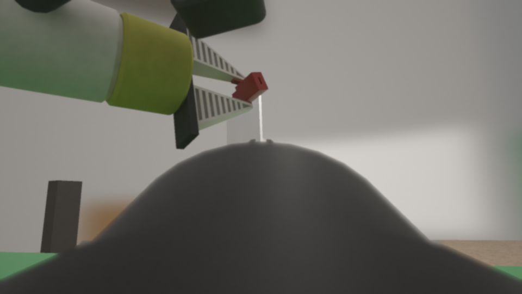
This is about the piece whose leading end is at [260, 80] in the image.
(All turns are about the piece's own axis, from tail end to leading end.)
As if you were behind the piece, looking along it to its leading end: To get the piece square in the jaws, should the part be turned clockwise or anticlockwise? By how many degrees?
19 degrees anticlockwise
